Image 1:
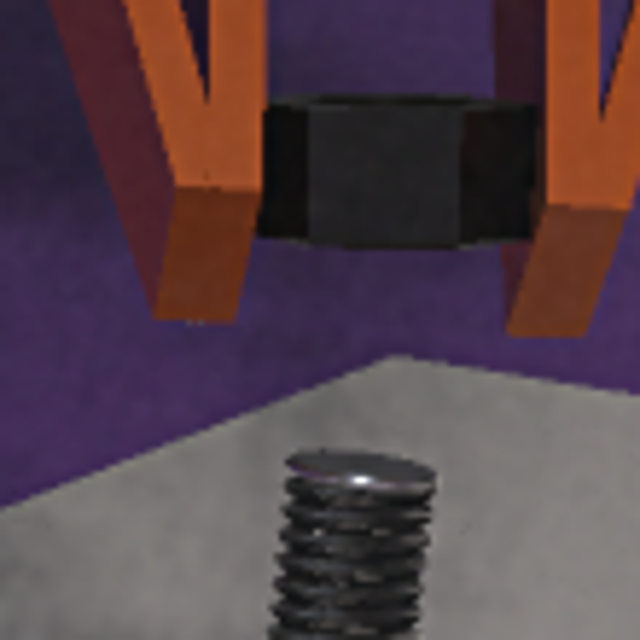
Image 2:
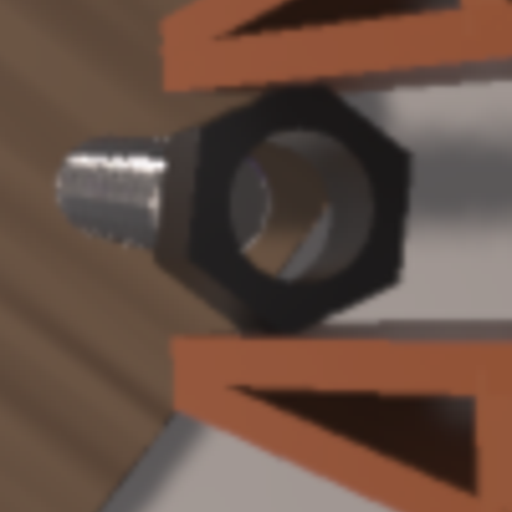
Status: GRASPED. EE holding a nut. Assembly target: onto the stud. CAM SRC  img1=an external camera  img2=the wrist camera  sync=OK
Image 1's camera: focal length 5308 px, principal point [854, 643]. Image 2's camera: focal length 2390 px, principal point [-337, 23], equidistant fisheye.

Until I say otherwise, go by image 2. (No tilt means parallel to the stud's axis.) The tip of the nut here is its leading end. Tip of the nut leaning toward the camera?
Yes
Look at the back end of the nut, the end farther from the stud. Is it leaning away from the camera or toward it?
Away
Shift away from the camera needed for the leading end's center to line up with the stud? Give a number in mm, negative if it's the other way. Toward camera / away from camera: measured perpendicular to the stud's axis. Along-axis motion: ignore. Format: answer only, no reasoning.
0.0
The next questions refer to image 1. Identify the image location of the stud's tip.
[363, 464]
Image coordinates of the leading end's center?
[391, 237]
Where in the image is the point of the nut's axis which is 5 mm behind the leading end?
[391, 137]
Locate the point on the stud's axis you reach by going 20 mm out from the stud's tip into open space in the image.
[407, 70]
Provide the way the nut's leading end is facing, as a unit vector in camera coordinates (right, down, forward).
[-0.02, 0.99, 0.17]
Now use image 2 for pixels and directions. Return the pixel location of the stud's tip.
[211, 203]
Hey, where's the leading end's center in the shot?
[262, 213]
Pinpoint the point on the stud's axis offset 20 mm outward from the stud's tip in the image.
[305, 217]
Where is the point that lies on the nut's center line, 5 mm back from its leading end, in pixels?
[291, 208]
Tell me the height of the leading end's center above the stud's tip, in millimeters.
11.6
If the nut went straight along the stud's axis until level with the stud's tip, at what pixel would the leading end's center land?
[211, 205]
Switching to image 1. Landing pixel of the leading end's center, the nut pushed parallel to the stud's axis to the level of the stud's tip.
[365, 464]
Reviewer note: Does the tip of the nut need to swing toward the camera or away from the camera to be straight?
The tip needs to swing 2° away from the camera.
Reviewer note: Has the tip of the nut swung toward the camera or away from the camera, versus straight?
The tip has swung 2° toward the camera.
